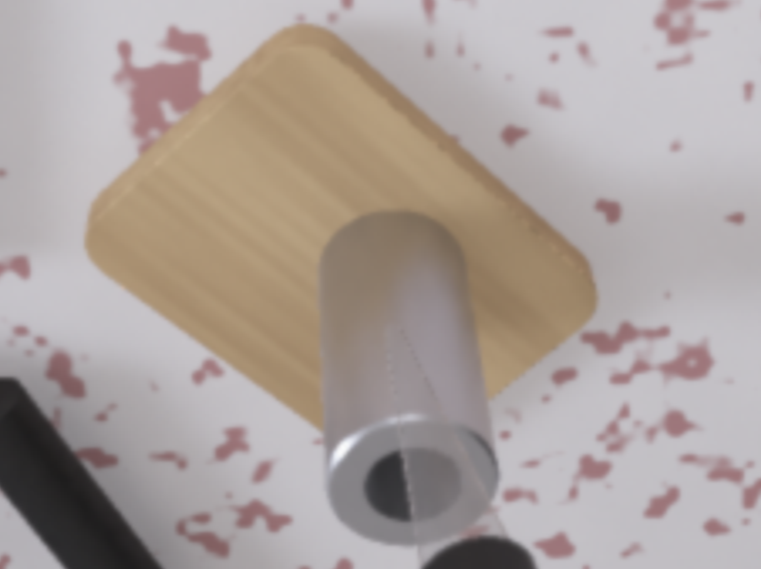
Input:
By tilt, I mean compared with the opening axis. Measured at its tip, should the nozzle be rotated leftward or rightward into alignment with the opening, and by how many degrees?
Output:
Rightward, 7.6°
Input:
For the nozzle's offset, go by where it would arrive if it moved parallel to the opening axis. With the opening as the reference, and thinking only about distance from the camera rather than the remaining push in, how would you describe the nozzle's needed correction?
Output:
Further from the camera
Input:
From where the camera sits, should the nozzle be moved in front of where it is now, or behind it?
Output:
behind
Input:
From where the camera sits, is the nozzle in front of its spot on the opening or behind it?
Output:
in front
